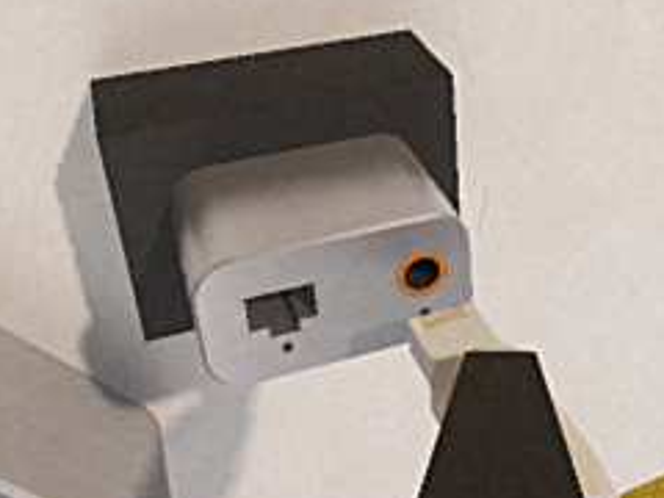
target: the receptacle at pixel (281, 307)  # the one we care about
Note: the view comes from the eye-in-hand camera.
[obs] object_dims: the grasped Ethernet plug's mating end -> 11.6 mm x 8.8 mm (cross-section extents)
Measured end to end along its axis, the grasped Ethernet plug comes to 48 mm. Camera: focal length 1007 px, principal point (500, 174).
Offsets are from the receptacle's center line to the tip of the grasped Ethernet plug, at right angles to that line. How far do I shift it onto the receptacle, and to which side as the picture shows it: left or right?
22.8 mm to the left

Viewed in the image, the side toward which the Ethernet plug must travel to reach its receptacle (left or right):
Left
